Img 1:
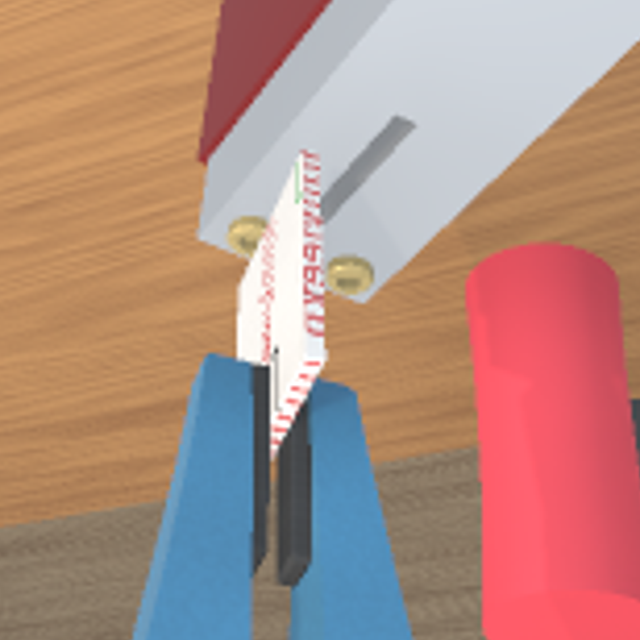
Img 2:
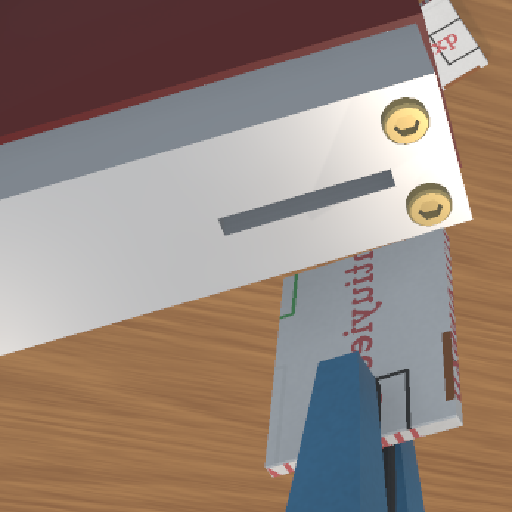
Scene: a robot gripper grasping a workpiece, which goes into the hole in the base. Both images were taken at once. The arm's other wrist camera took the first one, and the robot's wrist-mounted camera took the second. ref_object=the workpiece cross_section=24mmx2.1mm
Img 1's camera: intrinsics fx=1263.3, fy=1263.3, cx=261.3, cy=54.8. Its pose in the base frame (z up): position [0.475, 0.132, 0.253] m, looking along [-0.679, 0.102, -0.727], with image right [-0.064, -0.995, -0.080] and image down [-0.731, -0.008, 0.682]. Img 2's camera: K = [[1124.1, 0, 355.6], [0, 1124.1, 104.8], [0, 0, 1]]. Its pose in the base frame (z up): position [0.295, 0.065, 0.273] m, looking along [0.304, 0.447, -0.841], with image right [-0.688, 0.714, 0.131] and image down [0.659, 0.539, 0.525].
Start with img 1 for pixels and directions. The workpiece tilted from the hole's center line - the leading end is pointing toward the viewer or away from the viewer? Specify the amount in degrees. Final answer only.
8° away

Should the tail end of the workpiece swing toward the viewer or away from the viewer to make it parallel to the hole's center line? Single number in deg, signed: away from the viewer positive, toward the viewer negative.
+8

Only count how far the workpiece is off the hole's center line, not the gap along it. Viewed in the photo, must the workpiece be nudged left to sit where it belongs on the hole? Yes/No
No

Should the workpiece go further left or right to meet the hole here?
right

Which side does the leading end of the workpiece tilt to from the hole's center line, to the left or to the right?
left

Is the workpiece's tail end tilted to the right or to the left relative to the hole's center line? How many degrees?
3° right

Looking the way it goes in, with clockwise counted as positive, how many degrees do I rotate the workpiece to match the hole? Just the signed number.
+10

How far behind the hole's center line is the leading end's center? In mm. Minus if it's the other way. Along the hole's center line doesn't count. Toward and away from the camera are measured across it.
+1.8
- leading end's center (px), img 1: [277, 221]
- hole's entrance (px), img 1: [352, 178]
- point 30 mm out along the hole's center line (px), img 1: [345, 388]
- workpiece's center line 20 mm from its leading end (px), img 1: [276, 346]
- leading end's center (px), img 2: [365, 257]
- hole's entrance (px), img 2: [307, 202]
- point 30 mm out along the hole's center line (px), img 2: [331, 355]
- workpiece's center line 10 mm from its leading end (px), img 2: [364, 309]
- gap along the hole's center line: 6.3 mm
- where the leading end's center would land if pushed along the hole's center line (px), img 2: [359, 229]
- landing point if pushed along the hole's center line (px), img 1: [280, 183]

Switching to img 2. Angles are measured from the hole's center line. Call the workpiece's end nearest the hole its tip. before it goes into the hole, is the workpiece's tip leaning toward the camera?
yes
